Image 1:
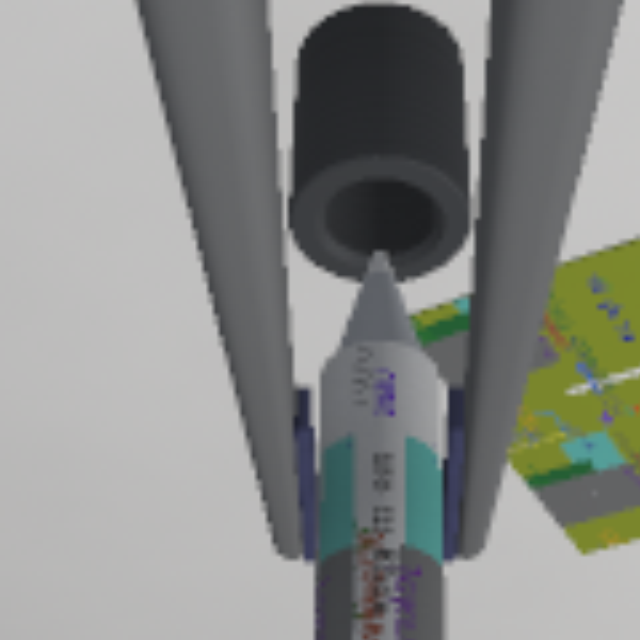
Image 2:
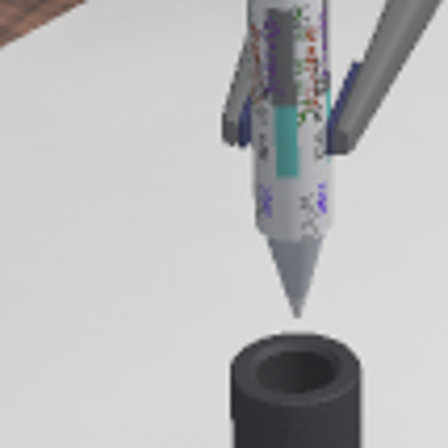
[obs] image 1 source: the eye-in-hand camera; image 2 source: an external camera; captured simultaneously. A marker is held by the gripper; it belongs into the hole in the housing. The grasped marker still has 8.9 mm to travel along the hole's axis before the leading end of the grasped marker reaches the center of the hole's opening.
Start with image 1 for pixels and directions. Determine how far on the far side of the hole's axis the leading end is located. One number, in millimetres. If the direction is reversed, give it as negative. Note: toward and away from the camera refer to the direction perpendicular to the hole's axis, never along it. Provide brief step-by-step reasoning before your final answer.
Image 1: leading end at [379, 253], hole at [380, 224]
Image 2: leading end at [297, 315], hole at [295, 367]
Let g be the gap along the axis, d the offset away from image 1's camera, and s the offset to the right in image 1
s ≈ -0.1 mm
In image 1 it looks 3.7 mm out along the axis: 0.7 g + 0.71 d = 3.7
In image 2 it looks 9.4 mm out along the axis: 0.84 g - 0.54 d - 0.13 s = 9.4
Solving: g = 8.9 mm, d = -3.6 mm
Answer: -3.6
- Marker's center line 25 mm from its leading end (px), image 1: [379, 407]
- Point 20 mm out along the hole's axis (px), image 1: [380, 335]
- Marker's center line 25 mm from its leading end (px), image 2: [293, 200]
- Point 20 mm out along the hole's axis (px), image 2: [292, 274]
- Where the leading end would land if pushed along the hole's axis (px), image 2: [298, 356]
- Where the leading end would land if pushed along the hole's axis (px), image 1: [379, 205]
